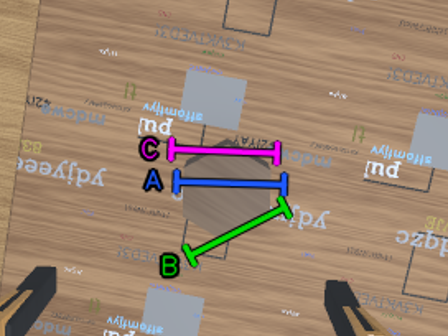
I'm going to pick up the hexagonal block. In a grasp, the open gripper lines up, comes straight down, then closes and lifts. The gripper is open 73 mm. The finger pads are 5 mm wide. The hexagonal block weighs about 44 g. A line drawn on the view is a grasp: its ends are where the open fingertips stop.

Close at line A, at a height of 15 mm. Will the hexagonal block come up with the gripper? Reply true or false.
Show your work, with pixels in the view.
Open fingertips: (176, 181) and (284, 184)
Way in: clear.
The fingers overlap it by 11 mm from their tips.
Width at the pads: 57 mm
Once gripped, the pads press on it head-on.
Weight: about 44 g
Center of mass: (226, 188), 5 mm horizontally from the middle of where it's gripped
The pads can hold that.
Answer: true
